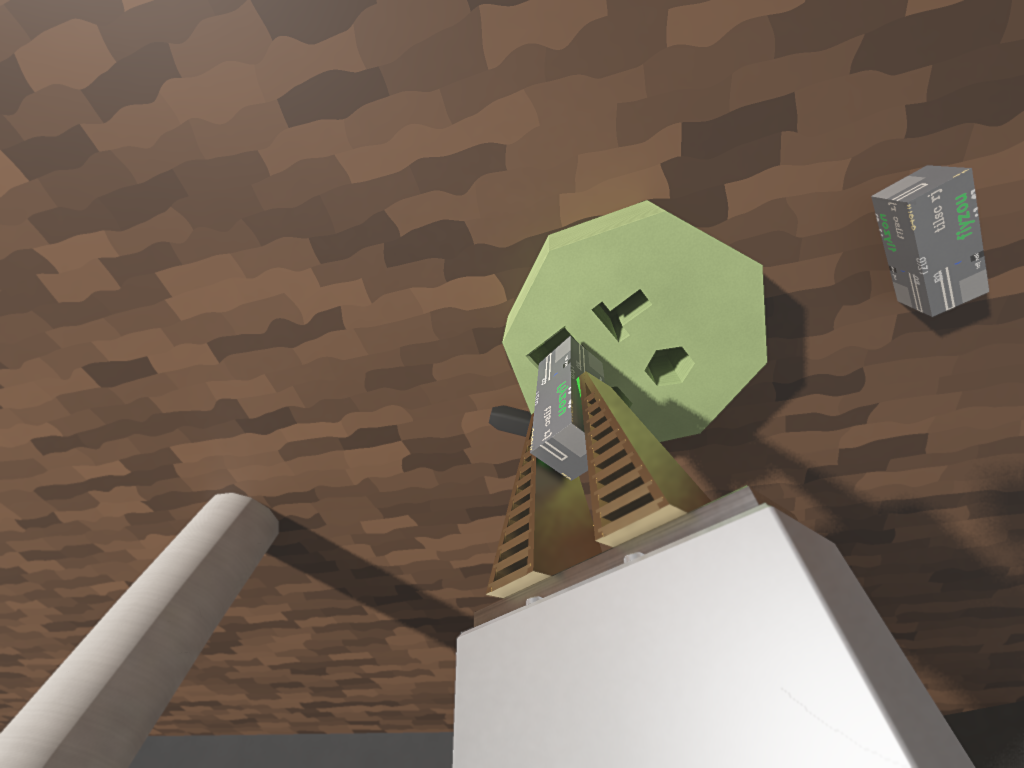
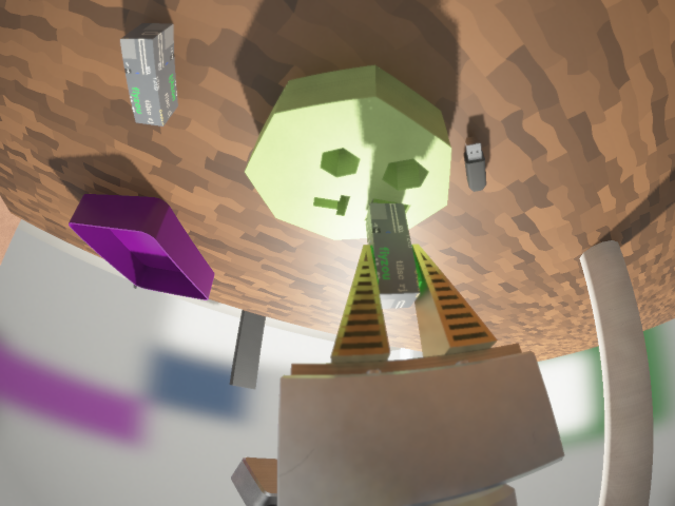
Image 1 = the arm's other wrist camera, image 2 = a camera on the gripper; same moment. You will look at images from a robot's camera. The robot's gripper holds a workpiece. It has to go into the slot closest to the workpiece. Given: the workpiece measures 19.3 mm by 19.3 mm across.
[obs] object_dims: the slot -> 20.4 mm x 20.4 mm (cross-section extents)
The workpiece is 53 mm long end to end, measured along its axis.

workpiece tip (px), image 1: (570, 363)
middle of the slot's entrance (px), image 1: (561, 358)
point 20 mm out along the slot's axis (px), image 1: (562, 382)
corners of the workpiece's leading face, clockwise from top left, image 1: (538, 363), (570, 335), (602, 362), (570, 388)
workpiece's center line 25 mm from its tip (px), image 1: (570, 399)
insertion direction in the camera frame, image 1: [0.07, -0.52, 0.85]
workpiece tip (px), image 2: (383, 214)
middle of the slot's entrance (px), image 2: (386, 213)
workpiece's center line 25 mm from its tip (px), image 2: (389, 251)
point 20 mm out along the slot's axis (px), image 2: (387, 242)
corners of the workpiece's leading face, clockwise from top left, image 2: (369, 203), (403, 203), (397, 223), (365, 224)
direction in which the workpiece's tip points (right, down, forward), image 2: [-0.04, -0.84, 0.54]
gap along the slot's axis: 3.2 mm
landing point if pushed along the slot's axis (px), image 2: (383, 209)
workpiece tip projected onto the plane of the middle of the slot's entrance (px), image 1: (569, 359)
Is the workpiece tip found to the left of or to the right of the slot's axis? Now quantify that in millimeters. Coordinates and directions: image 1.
3.8 mm right
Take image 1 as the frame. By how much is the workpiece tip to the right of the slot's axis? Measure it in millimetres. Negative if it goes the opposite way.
3.8
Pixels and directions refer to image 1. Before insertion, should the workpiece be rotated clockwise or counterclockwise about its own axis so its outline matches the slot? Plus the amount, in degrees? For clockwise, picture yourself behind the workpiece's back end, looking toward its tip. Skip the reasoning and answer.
7 deg clockwise
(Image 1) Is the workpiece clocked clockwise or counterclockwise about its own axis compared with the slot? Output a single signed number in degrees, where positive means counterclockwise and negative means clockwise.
7
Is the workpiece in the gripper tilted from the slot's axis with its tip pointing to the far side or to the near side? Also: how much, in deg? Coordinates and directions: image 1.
6 deg to the near side
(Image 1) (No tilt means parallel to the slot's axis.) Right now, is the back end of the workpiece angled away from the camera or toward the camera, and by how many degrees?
Away from the camera, 6 degrees
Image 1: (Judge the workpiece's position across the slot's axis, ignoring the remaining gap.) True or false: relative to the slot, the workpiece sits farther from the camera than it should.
True
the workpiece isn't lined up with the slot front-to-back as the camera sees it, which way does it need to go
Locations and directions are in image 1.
forward, toward the camera
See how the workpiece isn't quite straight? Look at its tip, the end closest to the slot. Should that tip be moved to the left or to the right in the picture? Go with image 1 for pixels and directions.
Left
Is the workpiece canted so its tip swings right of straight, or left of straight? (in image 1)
Right
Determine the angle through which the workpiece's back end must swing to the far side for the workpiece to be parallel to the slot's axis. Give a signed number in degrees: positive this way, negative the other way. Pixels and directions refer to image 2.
1
